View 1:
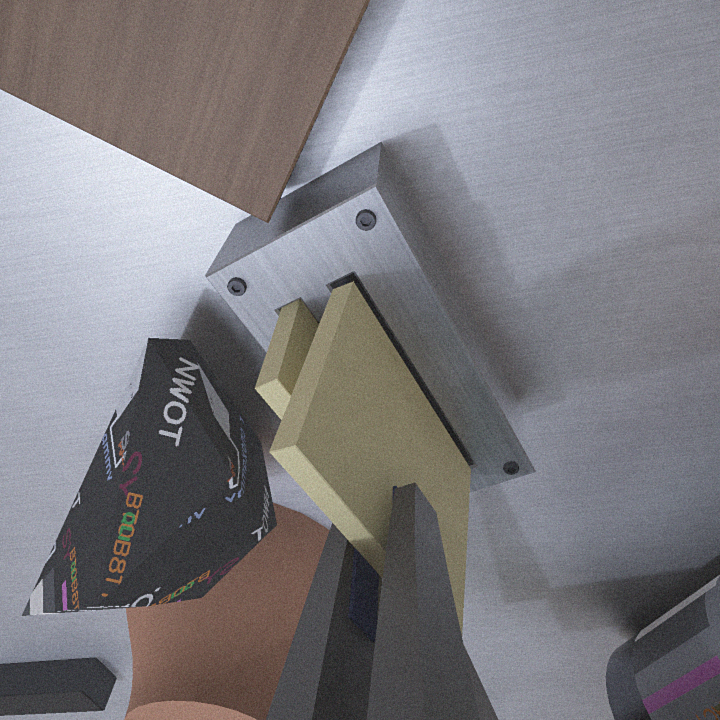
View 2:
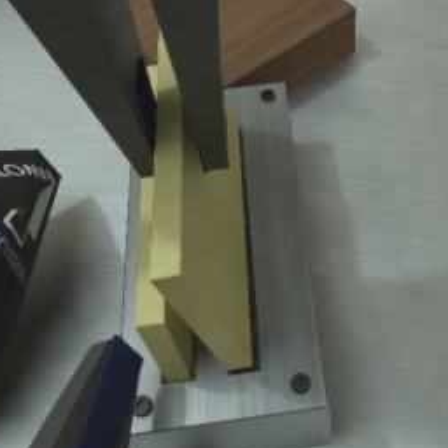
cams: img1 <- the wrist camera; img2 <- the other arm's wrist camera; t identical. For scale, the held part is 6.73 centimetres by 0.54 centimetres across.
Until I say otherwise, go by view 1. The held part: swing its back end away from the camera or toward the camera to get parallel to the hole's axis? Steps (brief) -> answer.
If it were straight, the held part would be seen about 39° from end-on
It's seen about 44° from end-on
Its back end leans 44 - 39 = 5° away from the camera, so its leading end points toward the camera
Answer: toward
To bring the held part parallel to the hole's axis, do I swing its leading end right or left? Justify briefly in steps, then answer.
Leading end at [409, 388]
30 mm back along its center line: [392, 484]
If it were straight, that would be at [410, 478]
The difference has a component of 18.0 px left
At about 4.72 px/mm, that's 18.0 / 4.72 = 3.8 mm
Its back end leans asin(3.8 / 30) = 7° that way, so its leading end points right
Answer: left
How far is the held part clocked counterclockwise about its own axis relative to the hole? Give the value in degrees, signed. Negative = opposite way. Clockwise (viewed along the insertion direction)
-1
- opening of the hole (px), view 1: [409, 385]
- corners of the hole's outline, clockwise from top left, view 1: [329, 285], [353, 274], [474, 465], [454, 472]
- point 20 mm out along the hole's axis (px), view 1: [410, 441]
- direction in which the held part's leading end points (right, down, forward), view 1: [0.18, -0.65, 0.74]
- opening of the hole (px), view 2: [235, 234]
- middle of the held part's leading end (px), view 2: [234, 232]
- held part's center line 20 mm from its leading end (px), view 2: [210, 191]
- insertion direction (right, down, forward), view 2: [0.03, 0.64, 0.77]
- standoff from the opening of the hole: 1.1 mm
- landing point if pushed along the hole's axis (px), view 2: [234, 234]
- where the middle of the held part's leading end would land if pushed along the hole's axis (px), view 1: [409, 386]
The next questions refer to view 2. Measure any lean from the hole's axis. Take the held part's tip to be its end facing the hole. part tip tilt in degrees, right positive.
9
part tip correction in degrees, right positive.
-9
